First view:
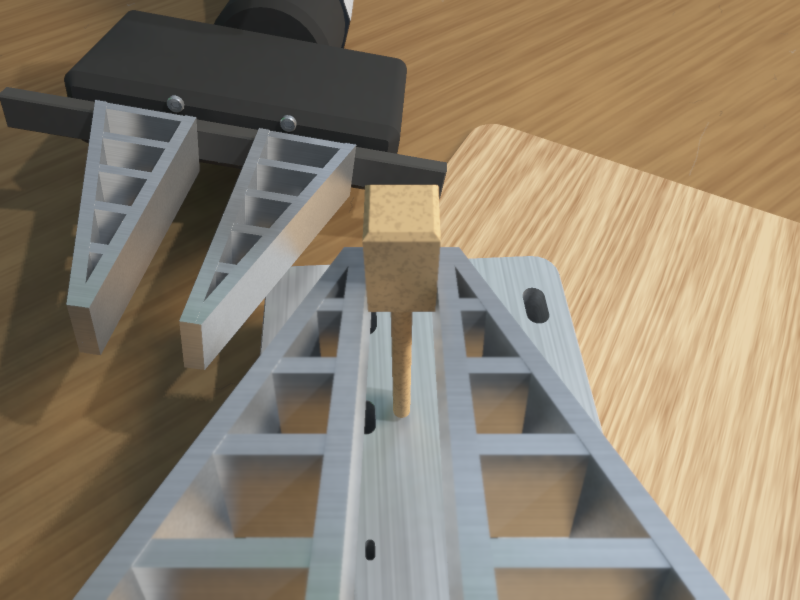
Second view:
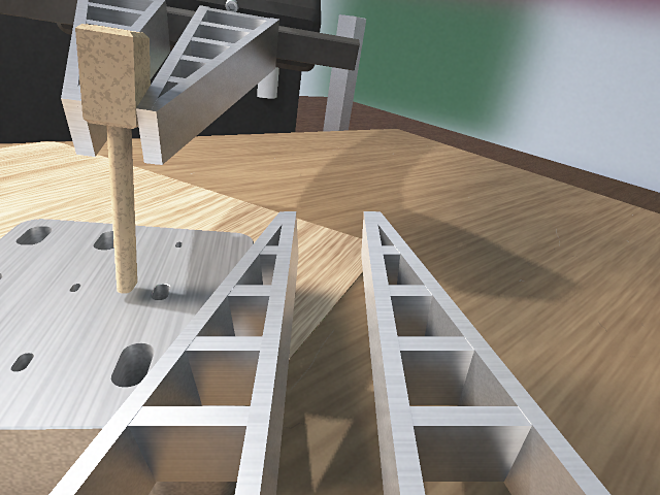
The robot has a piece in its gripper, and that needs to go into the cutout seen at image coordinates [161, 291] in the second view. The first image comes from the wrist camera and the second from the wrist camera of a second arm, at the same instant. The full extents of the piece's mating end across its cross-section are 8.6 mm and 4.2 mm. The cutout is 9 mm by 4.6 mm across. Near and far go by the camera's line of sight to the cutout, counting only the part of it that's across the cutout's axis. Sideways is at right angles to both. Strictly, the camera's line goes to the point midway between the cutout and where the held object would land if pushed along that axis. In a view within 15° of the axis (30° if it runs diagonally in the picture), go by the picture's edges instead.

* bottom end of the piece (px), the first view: [401, 401]
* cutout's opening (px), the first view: [365, 417]
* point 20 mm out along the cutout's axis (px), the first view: [362, 376]
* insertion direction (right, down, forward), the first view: [-0.01, 0.60, 0.80]
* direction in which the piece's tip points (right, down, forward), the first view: [0.00, 0.57, 0.82]
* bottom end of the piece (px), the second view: [127, 285]
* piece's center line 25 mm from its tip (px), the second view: [123, 206]
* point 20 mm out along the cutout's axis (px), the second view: [159, 233]
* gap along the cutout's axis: 0.3 cm
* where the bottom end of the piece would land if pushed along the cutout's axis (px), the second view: [128, 294]
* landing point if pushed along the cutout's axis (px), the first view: [401, 407]

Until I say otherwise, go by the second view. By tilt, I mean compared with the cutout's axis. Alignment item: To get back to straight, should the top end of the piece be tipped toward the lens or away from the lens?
The top end should be tipped 2.0° toward the lens.

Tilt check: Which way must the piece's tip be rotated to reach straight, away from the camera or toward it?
The tip must be rotated 2.0° away from the camera.

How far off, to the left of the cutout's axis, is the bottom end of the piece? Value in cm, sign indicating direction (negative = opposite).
0.9

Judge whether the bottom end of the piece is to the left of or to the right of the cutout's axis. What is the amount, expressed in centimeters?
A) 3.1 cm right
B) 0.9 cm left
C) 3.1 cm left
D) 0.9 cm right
B

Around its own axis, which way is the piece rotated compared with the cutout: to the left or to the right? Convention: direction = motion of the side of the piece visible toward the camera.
left

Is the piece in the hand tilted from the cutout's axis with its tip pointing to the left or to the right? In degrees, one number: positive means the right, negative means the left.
-1.0

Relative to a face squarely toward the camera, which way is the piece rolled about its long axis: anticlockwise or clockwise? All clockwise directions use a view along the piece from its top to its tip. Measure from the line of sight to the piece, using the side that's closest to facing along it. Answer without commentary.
clockwise

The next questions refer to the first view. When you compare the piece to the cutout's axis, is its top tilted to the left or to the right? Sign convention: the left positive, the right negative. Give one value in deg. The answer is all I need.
0.5

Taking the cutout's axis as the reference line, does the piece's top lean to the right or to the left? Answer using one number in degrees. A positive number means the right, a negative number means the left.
-0.5
